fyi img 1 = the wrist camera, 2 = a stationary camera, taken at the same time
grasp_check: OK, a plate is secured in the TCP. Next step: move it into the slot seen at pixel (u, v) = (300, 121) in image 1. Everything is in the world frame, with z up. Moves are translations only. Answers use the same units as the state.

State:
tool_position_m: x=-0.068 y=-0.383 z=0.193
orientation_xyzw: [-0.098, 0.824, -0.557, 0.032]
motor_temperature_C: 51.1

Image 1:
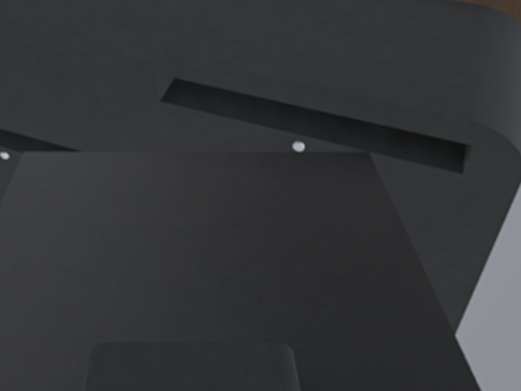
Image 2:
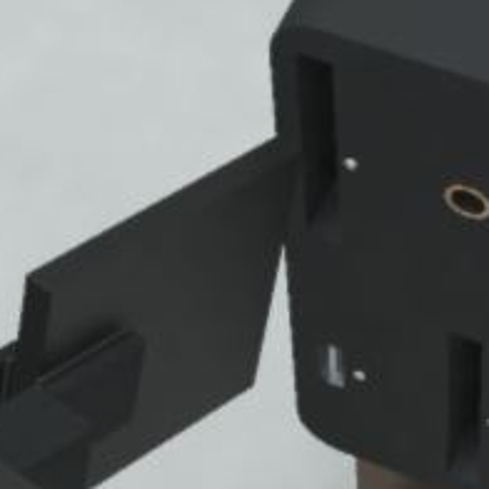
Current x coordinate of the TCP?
-0.068
